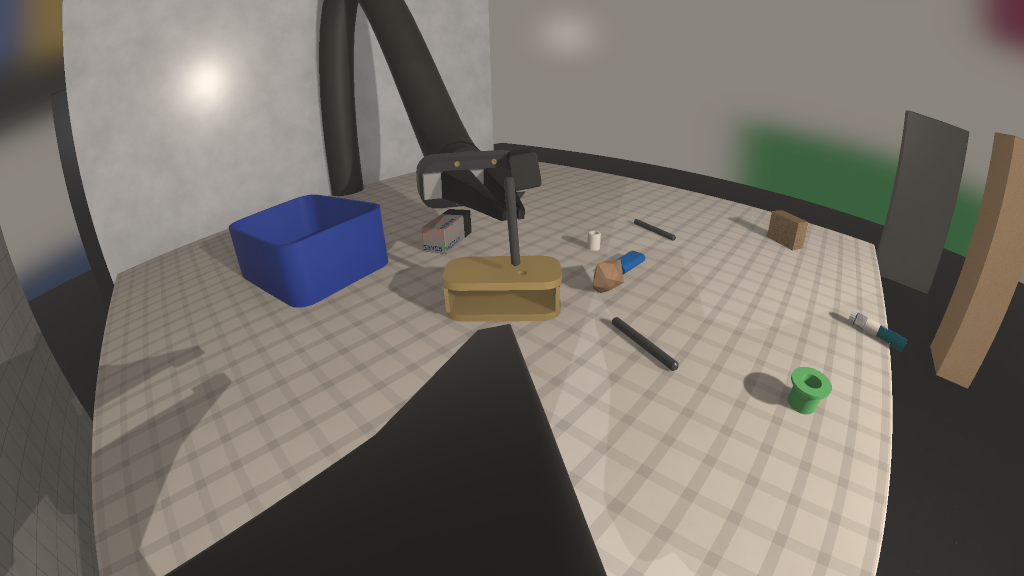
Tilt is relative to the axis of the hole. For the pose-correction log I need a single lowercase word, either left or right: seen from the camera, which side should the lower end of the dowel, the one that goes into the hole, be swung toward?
left

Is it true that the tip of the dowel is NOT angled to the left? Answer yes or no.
yes

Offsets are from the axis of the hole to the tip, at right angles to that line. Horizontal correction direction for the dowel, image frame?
right

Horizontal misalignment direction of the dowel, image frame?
left

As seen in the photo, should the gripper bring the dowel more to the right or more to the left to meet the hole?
It should bring it more to the right.
